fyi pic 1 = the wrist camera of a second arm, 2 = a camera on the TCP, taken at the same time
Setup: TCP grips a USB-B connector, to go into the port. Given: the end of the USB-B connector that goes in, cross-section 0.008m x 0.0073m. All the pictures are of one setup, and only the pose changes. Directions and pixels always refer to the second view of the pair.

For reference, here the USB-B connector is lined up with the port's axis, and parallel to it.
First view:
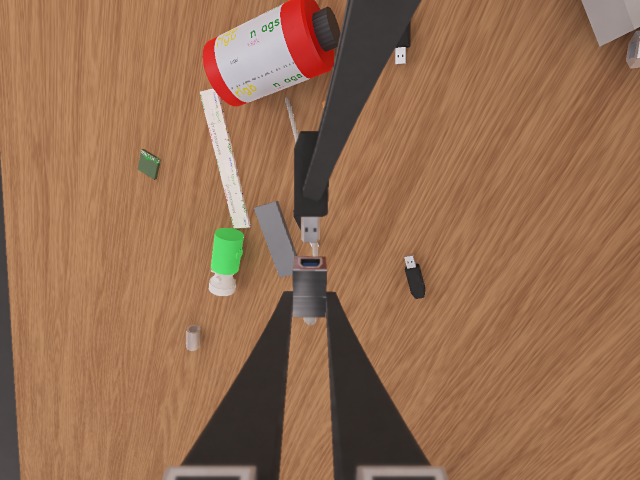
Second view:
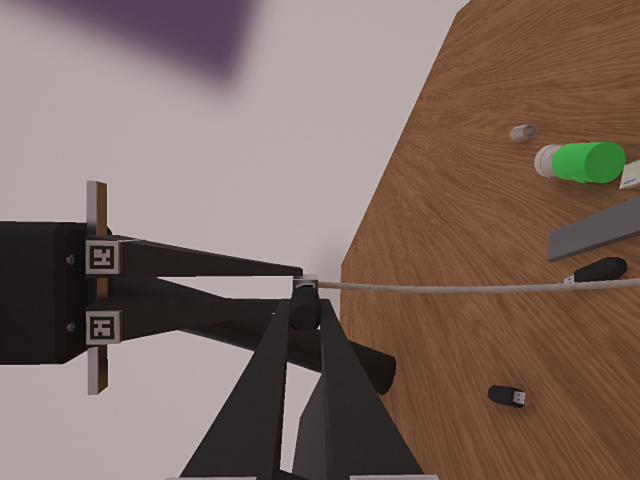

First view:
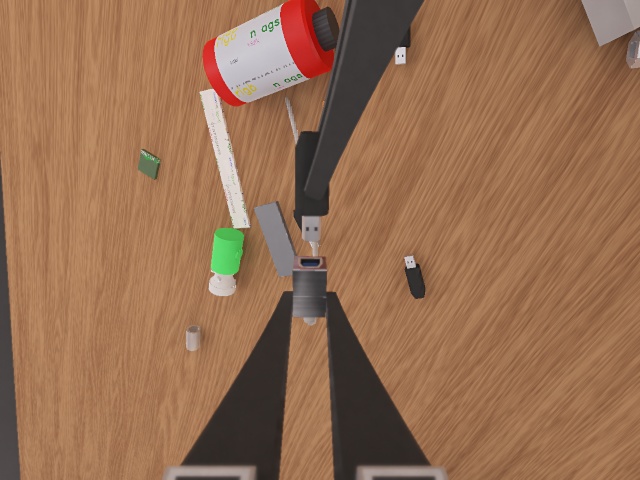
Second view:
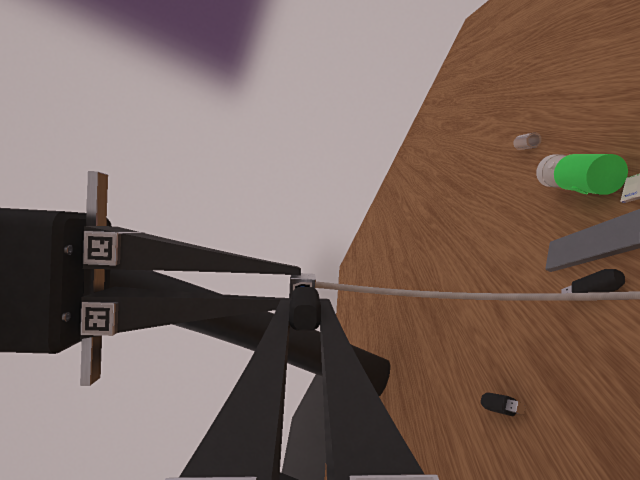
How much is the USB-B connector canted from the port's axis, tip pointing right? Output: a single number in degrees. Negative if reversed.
0
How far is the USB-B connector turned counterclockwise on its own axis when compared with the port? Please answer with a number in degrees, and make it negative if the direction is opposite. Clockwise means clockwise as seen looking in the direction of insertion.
2
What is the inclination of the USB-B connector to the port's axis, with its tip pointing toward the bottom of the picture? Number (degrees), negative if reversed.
0
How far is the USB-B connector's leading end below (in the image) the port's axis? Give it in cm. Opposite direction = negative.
0.04
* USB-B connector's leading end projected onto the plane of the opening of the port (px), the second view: (305,292)

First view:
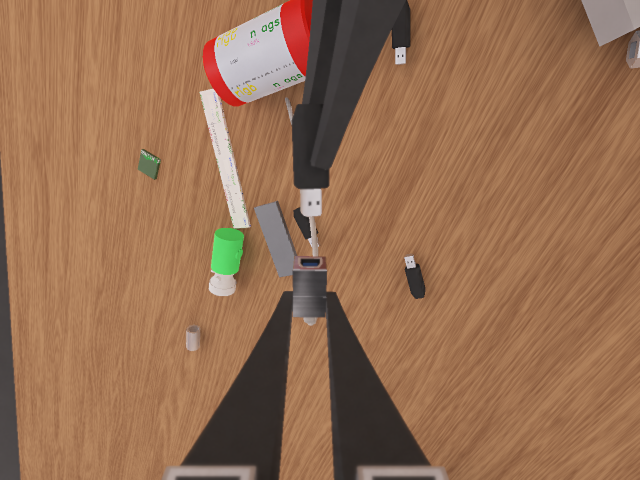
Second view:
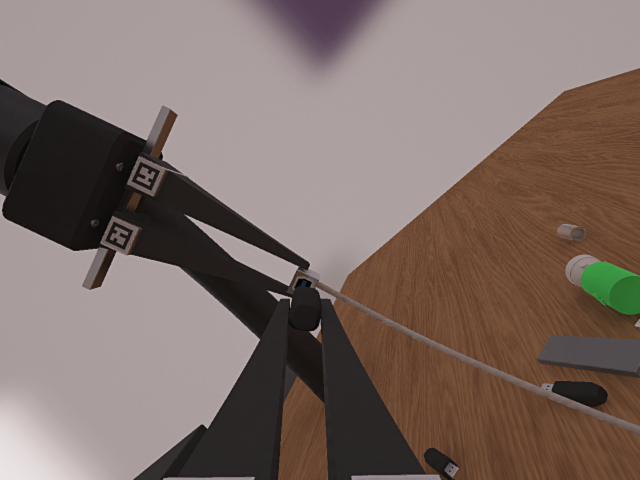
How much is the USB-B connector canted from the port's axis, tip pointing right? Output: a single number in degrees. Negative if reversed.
-4
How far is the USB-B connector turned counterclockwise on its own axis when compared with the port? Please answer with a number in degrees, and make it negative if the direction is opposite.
15
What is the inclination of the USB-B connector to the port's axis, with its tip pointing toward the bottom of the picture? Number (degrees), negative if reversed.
0
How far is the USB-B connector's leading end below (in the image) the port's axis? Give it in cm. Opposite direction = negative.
0.19
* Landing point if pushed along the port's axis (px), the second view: (308,289)

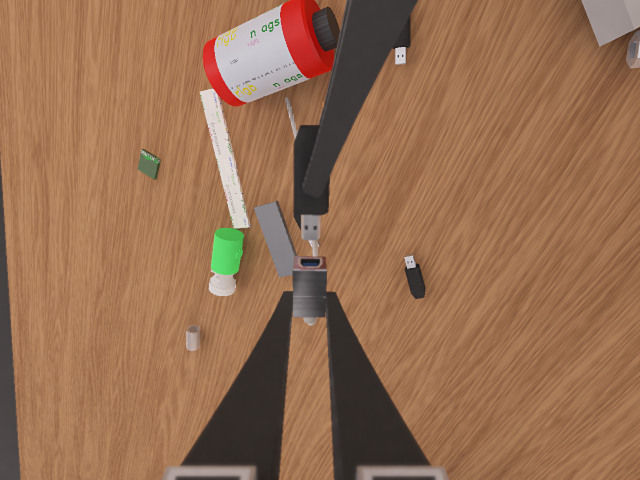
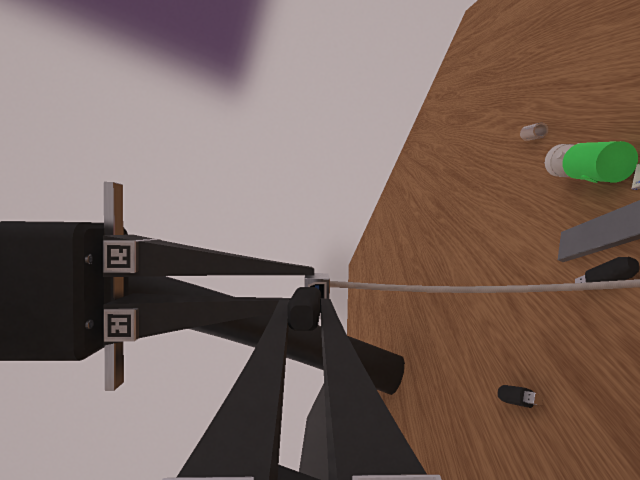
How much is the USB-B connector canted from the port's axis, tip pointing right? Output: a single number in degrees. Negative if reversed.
3
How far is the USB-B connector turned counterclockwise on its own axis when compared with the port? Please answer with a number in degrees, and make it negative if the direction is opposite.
0
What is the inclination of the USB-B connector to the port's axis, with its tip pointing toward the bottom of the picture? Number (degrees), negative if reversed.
0
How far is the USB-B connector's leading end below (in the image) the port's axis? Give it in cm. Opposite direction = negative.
-0.01
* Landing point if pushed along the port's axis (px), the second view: (309,291)
